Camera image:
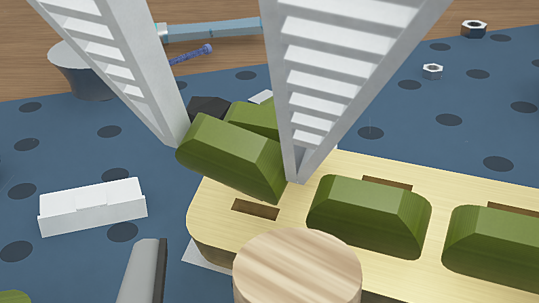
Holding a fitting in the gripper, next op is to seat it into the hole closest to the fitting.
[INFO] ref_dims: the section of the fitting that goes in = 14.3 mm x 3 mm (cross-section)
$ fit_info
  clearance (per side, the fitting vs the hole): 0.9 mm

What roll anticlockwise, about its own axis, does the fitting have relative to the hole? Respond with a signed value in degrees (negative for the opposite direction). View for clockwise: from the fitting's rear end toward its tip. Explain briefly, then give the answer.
Across its tip, its midline runs from x=226, y=181 to x=264, y=197
Matched to the hole, that would run from x=225, y=183 to x=264, y=195
So it's rolled about 6° clockwise
Final answer: -6
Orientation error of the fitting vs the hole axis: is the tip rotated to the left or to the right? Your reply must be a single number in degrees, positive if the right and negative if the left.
-2
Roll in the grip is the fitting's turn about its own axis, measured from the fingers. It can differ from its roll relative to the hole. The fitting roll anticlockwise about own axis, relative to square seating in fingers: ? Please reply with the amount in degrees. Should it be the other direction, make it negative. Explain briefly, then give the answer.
Across its tip, its midline runs from x=226, y=181 to x=264, y=197
Square in the fingers, that would run from x=225, y=183 to x=264, y=195
So it's rolled about 6° clockwise
Final answer: -6
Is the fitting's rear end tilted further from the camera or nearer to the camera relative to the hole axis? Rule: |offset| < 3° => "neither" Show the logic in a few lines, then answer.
If it were straight, the fitting would be seen about 34° from end-on
It's seen about 23° from end-on
Its rear end leans 34 - 23 = 11° nearer to the camera, so its tip points further from the camera
Final answer: Nearer
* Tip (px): x=245, y=189
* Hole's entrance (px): x=255, y=209
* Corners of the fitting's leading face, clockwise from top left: x=228, y=178, x=265, y=193, x=262, y=201, x=224, y=185
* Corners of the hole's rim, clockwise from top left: x=235, y=197, x=280, y=208, x=275, y=221, x=230, y=209
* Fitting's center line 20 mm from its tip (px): x=237, y=163
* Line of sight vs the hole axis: 32°
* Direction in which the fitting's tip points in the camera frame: [0.15, 0.46, 0.87]
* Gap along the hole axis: 8.9 mm
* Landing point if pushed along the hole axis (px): x=250, y=203
